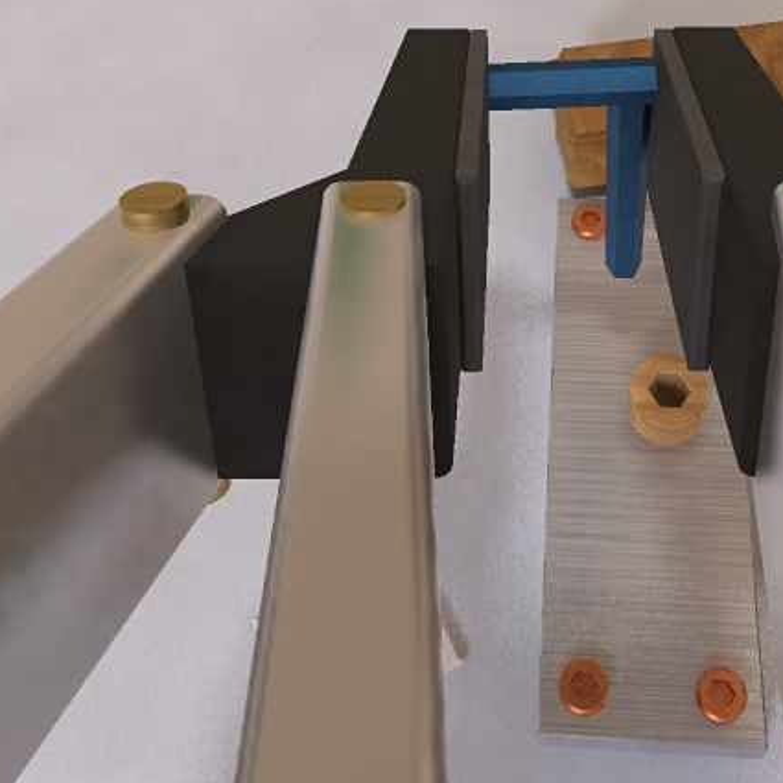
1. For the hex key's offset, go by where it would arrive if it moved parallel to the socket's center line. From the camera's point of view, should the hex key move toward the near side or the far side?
Toward the near side.

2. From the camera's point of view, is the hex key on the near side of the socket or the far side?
The far side.

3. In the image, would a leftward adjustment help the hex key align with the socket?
No

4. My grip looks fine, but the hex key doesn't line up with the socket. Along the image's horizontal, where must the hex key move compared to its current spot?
To the right of it.

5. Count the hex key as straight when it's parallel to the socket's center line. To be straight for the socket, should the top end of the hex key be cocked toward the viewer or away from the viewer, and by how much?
Away from the viewer, 5°

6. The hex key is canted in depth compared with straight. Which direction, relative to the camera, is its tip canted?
Away from the camera
